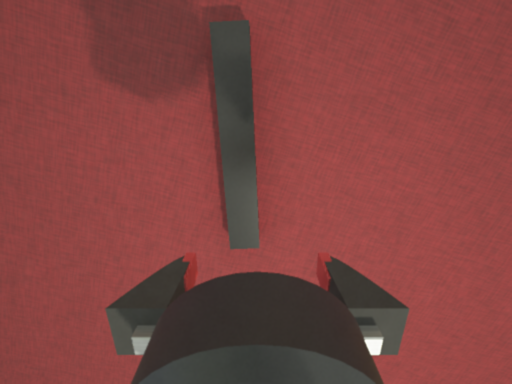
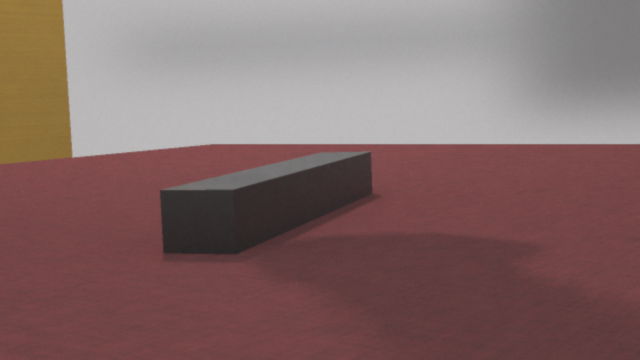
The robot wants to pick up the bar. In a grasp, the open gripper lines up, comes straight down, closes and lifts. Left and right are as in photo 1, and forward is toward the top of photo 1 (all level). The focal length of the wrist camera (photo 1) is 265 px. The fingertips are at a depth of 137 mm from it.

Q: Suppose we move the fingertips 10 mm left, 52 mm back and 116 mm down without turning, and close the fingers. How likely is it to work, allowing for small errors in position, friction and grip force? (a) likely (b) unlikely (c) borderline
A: c
